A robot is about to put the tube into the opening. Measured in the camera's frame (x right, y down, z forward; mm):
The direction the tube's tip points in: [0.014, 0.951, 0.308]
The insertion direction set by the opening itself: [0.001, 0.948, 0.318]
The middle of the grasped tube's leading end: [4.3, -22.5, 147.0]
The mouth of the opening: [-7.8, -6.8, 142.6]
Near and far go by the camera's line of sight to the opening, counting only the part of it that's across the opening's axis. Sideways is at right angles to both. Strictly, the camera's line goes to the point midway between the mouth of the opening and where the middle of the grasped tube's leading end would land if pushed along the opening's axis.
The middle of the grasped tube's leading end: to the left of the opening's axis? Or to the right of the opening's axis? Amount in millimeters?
right, 12.2 mm
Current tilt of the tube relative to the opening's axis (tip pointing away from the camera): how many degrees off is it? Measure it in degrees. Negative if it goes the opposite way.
-1
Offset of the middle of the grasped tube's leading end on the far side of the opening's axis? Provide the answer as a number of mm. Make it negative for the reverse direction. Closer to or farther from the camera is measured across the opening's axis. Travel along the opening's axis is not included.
9.0
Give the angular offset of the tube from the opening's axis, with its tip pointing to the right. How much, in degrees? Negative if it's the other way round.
1
